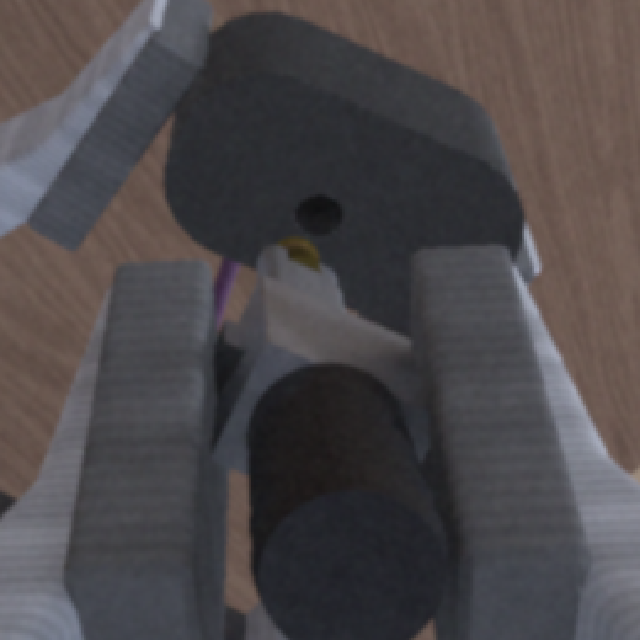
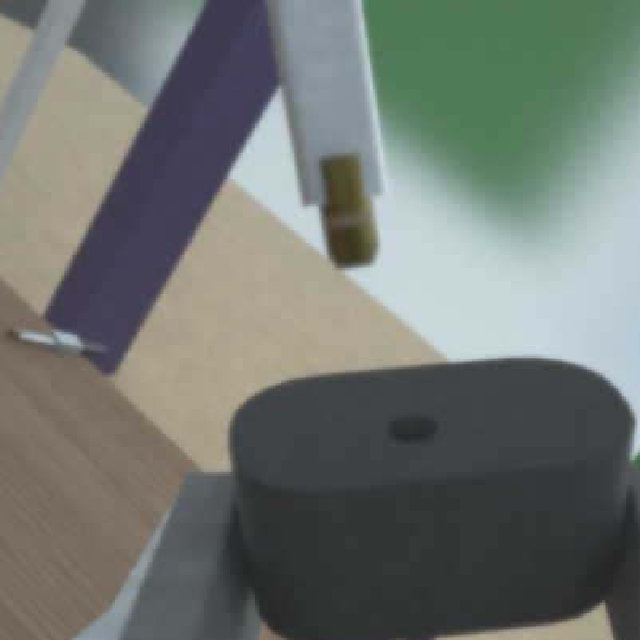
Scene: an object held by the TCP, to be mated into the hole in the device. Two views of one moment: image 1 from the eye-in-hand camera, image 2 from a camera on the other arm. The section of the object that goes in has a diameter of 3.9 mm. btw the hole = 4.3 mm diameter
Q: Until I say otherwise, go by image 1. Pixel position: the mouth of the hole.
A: [319, 216]

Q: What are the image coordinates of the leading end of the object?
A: [293, 257]

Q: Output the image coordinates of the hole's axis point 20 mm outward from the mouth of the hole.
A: [325, 337]

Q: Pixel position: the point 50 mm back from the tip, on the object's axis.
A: [346, 542]

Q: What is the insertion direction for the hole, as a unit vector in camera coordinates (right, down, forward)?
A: [0.01, -0.49, 0.87]

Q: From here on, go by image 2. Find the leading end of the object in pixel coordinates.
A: [355, 266]

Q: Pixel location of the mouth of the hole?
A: [411, 428]

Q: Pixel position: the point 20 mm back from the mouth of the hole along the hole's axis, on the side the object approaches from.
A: [403, 170]

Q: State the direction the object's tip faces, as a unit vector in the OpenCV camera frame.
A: [0.15, 0.93, 0.34]

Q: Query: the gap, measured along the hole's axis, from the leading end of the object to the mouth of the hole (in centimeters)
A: 1.3 cm

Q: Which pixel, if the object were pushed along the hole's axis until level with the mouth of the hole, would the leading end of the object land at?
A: [365, 421]

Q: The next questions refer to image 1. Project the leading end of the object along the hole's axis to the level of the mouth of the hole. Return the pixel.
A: [292, 185]

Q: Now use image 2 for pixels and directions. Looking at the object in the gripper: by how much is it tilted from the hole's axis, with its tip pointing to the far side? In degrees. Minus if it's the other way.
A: -14

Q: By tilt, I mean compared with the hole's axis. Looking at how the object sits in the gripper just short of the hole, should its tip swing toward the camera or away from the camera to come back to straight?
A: Its tip should swing 14° away from the camera.

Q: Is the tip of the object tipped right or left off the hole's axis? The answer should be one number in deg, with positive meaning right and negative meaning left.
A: 6

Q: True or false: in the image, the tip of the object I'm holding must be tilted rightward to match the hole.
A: False

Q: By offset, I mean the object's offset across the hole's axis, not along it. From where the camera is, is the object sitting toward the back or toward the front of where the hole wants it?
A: back

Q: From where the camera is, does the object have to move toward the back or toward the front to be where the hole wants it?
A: front
